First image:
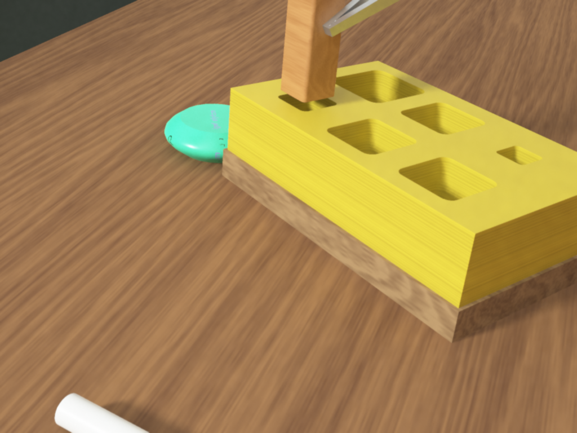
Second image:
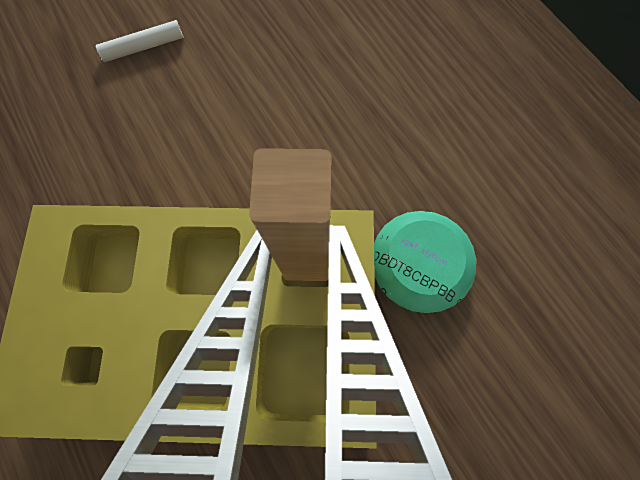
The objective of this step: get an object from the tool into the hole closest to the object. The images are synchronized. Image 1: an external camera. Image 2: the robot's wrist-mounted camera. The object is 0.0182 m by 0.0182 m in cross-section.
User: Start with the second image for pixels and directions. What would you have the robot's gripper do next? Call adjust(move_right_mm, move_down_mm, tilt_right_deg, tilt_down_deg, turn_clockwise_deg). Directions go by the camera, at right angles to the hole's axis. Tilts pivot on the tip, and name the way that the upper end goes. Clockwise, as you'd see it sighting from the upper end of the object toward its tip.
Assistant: adjust(0.0, 0.5, 0, 0, 0)
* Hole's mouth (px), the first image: (307, 100)
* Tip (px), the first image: (307, 92)
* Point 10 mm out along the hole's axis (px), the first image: (309, 79)
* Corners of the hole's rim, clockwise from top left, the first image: (275, 96), (310, 89), (339, 104), (303, 112)
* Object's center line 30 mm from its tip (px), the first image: (313, 27)
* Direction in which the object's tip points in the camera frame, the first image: [-0.08, 0.87, 0.48]
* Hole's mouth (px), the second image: (307, 262)
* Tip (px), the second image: (306, 258)
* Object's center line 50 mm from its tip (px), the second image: (298, 218)
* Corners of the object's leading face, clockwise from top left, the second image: (285, 236), (329, 237), (328, 281), (283, 280)
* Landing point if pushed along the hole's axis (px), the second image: (307, 260)
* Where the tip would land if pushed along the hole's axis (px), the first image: (306, 100)
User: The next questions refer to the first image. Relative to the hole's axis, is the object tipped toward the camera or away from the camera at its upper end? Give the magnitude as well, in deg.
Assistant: 0.0 degrees
